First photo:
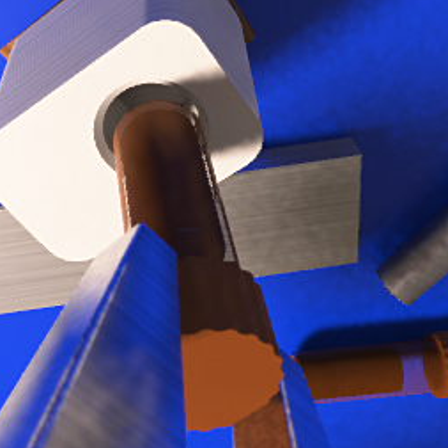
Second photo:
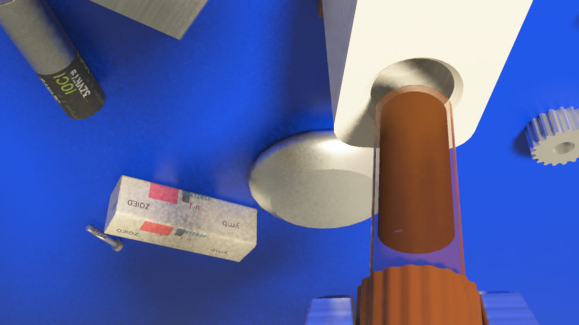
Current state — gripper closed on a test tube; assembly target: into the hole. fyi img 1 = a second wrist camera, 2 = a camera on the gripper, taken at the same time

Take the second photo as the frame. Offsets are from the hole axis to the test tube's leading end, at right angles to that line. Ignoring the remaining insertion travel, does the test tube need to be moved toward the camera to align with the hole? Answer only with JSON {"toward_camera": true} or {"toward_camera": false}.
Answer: {"toward_camera": true}

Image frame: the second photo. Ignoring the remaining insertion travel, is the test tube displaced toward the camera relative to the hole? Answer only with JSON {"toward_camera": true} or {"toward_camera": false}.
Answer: {"toward_camera": false}

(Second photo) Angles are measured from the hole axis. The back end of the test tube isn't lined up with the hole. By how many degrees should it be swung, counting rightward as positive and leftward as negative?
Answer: +8°

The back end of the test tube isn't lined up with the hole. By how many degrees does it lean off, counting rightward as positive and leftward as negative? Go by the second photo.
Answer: -8°

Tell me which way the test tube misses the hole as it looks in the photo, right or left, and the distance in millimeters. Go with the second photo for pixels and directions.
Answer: Left, 0.6 millimeters

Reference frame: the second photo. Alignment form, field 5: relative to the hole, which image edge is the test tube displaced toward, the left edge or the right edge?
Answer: Left edge

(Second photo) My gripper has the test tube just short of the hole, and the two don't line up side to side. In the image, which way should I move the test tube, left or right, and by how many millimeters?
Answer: Right, 0.6 mm
